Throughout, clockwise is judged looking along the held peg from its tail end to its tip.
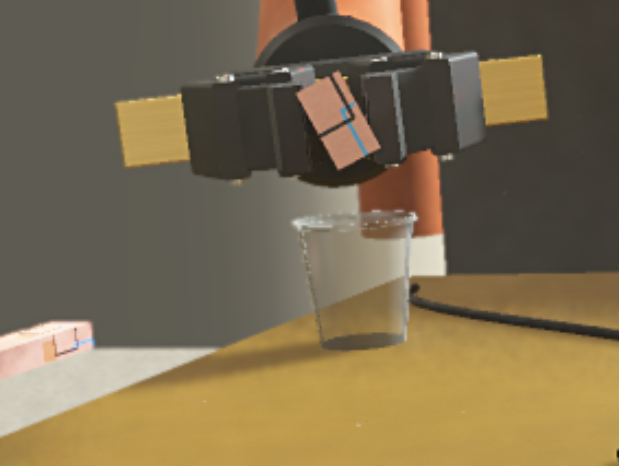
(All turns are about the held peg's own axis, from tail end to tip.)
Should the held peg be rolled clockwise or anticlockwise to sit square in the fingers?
Anticlockwise

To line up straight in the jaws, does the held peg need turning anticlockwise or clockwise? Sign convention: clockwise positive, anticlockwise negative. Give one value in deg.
-22
